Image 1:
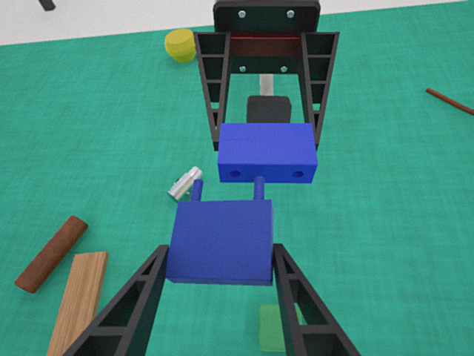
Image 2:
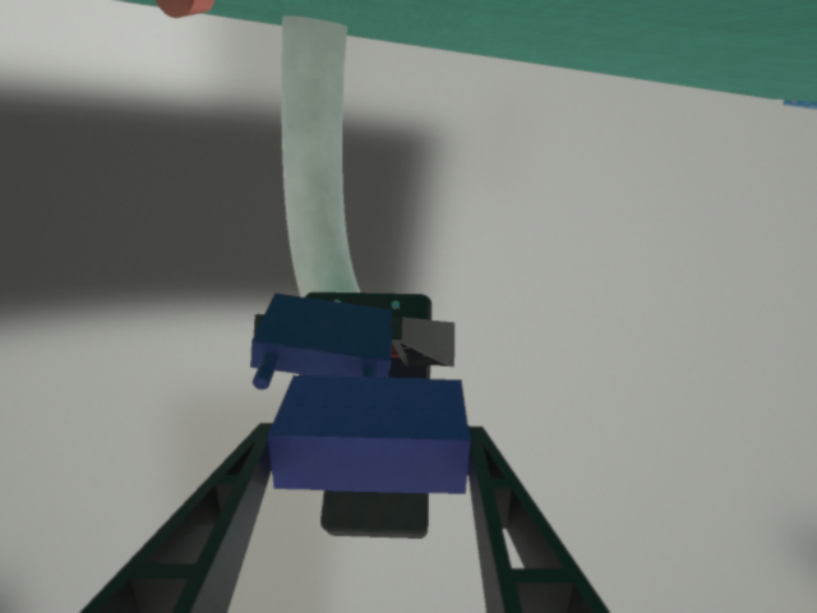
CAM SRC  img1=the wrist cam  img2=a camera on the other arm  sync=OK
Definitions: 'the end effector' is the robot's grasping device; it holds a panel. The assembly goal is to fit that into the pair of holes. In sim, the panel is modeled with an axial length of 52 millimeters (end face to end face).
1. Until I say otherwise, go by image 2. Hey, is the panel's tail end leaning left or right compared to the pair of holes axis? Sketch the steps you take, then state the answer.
Leading end at [314, 391]
50 mm back along its center line: [332, 315]
If it were straight, that would be at [337, 321]
The difference has a component of 6.6 px left
At about 2.53 px/mm, that's 6.6 / 2.53 = 2.6 mm
Its tail end leans asin(2.6 / 50) = 3° that way, so its leading end points right
Answer: Left
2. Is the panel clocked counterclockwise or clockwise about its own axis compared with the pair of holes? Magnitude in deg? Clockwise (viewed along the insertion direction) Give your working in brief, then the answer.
Across its leading end, its midline runs from [251, 383] to [374, 399]
Matched to the pair of holes, that would run from [252, 390] to [375, 391]
So it's rolled about 9° counterclockwise
Answer: 9° counterclockwise
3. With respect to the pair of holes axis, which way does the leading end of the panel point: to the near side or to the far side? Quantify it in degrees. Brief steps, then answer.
Leading end at [314, 391]
50 mm back along its center line: [332, 315]
If it were straight, that would be at [337, 321]
The difference has a component of 5.1 px to the near side
At about 2.26 px/mm, that's 5.1 / 2.26 = 2.3 mm
Its tail end leans asin(2.3 / 50) = 3° that way, so its leading end points to the far side
Answer: 3° to the far side
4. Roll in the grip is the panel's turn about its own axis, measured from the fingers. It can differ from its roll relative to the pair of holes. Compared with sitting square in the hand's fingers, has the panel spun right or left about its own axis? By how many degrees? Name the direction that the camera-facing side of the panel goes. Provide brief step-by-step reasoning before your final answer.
Across its leading end, its midline runs from [251, 383] to [374, 399]
Square in the fingers, that would run from [252, 392] to [375, 390]
So it's rolled about 10° right
Answer: 10° right
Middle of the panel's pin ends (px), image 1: [228, 179]
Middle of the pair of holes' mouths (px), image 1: [266, 174]
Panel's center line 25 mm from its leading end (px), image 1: [224, 224]
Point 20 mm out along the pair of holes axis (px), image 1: [267, 207]
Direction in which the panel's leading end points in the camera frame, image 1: [0.07, -0.85, 0.52]
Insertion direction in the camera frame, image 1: [0.03, -0.82, 0.57]
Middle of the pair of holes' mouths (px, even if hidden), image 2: [377, 401]
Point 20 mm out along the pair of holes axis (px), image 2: [381, 367]
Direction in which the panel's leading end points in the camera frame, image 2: [0.02, 0.45, -0.89]
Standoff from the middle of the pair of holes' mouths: 2.7 mm
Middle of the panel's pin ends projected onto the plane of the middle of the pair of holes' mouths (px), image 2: [312, 396]
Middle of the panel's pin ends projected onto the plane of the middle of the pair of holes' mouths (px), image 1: [228, 175]
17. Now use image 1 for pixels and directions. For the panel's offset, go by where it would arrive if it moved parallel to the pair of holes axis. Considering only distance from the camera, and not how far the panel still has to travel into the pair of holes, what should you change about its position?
Move it closer to the camera
